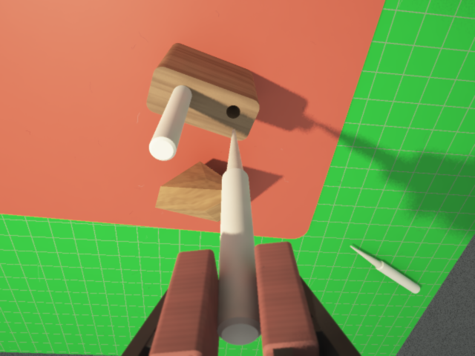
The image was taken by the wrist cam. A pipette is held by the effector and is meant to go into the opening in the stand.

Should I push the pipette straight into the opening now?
Yes. It's lined up and straight, so push it straight in.
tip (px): (233, 130)
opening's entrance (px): (233, 111)
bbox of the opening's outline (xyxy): [226, 105, 240, 118]
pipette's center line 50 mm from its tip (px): (235, 185)
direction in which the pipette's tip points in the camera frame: [-0.02, -0.54, 0.84]
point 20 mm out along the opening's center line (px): (233, 126)
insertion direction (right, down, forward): [-0.02, -0.54, 0.84]
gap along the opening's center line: 25 mm
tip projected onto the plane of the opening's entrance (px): (233, 112)
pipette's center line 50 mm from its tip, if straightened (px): (235, 185)
